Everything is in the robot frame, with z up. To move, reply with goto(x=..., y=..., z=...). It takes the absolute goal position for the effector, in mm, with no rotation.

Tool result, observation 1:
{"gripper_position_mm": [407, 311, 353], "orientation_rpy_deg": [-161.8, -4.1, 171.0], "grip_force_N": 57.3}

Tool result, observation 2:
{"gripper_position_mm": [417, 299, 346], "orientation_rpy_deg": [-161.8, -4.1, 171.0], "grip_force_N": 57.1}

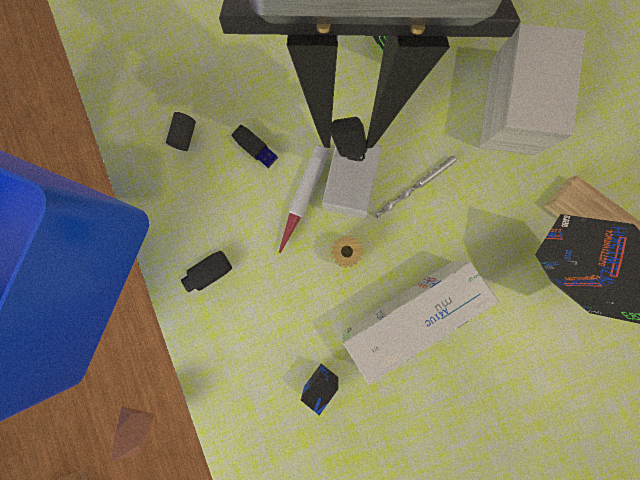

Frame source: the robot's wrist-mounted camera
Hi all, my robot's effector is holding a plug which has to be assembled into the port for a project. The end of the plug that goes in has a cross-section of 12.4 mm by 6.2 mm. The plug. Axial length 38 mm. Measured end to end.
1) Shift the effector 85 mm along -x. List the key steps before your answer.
Now at [417, 299, 346]
Move by [-85, 0, 0]
x: 417 - 85 = 332
y: 299 + 0 = 299
z: 346 + 0 = 346
Answer: goto(x=332, y=299, z=346)
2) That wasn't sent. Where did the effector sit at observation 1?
[407, 311, 353]
